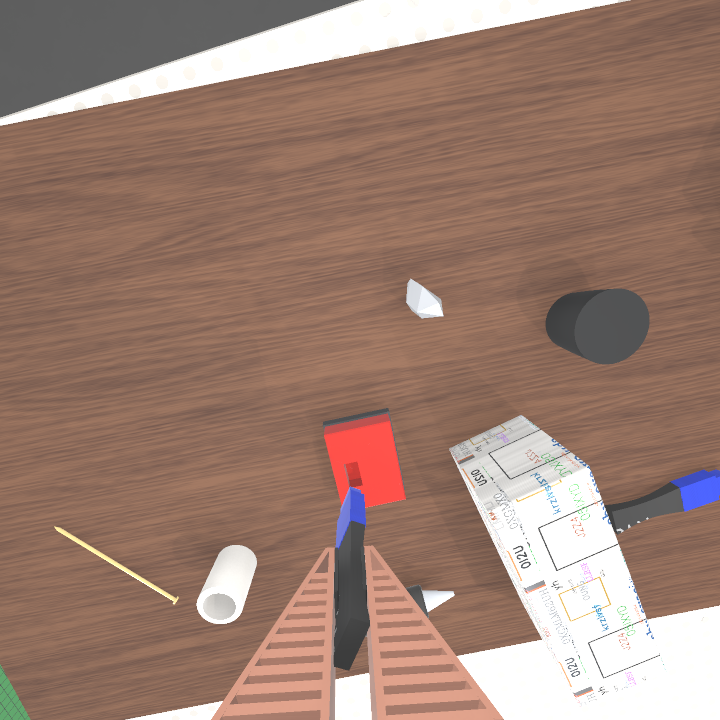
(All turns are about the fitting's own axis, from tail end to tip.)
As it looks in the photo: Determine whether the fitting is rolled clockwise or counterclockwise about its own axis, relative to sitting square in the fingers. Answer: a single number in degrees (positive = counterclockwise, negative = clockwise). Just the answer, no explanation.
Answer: -21.7

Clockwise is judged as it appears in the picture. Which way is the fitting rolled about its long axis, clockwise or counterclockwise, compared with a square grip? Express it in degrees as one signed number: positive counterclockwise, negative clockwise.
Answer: -21.7

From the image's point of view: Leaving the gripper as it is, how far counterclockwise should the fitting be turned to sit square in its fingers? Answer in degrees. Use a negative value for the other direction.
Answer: 21.7
